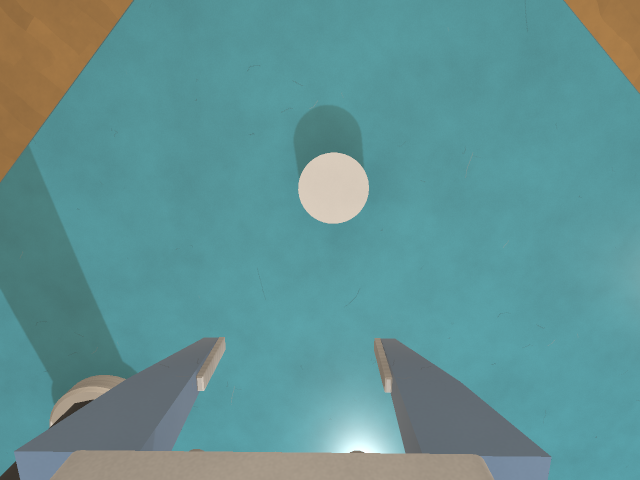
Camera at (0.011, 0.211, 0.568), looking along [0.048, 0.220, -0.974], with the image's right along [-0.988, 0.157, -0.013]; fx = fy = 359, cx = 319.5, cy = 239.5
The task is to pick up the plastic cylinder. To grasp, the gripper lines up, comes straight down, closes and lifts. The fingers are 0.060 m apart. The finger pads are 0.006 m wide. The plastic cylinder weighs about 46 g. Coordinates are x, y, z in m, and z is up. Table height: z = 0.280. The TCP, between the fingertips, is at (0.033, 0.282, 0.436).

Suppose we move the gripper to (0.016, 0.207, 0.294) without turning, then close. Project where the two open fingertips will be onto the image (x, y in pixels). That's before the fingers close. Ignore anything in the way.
(276, 152) and (357, 152)

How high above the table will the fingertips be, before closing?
0.014 m

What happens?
A finger catches its edge, and pushes it aside.

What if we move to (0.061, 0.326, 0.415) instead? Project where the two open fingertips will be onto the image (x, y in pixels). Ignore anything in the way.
(201, 408) and (322, 409)

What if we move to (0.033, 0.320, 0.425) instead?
(250, 405) and (381, 406)

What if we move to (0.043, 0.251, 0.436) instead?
(182, 275) and (336, 275)

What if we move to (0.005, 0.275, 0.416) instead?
(294, 297) and (427, 298)

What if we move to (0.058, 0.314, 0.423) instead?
(195, 399) and (324, 400)

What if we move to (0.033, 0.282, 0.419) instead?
(236, 323) and (368, 324)

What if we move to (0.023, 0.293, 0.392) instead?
(270, 317) and (384, 317)

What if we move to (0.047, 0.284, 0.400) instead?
(217, 315) and (336, 315)
